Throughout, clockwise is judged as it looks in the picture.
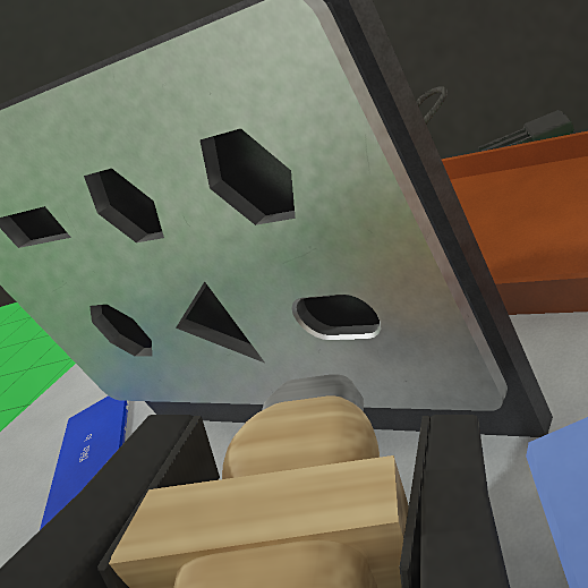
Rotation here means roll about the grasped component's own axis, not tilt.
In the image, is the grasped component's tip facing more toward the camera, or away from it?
away
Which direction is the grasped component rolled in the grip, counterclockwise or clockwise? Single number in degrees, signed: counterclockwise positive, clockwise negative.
4.5
